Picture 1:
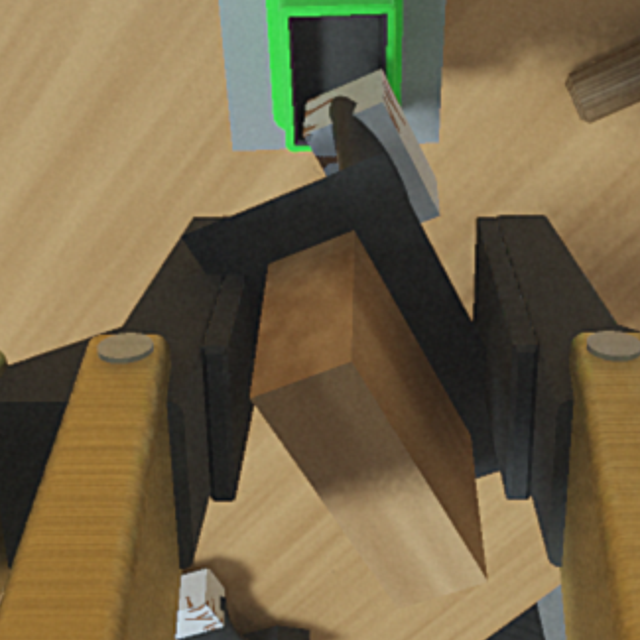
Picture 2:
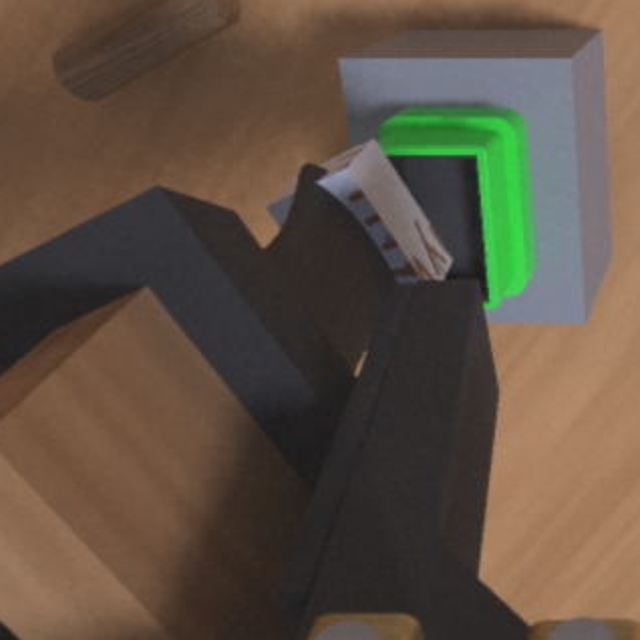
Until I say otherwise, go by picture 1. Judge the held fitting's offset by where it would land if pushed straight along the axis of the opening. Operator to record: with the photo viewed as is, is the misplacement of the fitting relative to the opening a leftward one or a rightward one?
Rightward
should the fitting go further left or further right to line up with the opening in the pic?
further left
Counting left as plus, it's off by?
-4.1 mm
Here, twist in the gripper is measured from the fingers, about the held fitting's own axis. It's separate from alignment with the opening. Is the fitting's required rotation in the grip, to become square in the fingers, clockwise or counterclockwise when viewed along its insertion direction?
Clockwise
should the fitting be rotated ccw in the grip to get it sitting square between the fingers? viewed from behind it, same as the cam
no
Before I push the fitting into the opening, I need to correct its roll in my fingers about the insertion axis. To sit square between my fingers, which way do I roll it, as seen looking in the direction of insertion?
Clockwise
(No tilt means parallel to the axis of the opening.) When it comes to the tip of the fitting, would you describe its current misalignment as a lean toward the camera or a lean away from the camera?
Away
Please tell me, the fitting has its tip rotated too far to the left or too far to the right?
Too far to the right.
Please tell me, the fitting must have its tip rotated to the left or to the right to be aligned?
To the left.
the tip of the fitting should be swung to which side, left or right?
left
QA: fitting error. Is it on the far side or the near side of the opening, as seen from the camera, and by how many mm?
Far side, 5.4 mm
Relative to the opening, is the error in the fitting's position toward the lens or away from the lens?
Away from the lens
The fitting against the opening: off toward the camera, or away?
away
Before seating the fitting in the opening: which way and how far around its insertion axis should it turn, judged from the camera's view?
clockwise 25°
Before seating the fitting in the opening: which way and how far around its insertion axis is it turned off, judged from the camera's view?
counterclockwise 25°
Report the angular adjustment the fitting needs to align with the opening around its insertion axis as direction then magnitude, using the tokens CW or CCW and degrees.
CW 25
